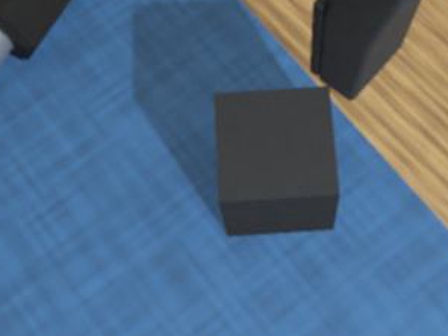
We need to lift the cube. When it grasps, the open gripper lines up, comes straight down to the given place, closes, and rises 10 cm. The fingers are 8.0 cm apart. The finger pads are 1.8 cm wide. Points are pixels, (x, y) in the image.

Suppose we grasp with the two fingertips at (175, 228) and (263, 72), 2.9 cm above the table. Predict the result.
A finger catches its edge, and pushes it aside.
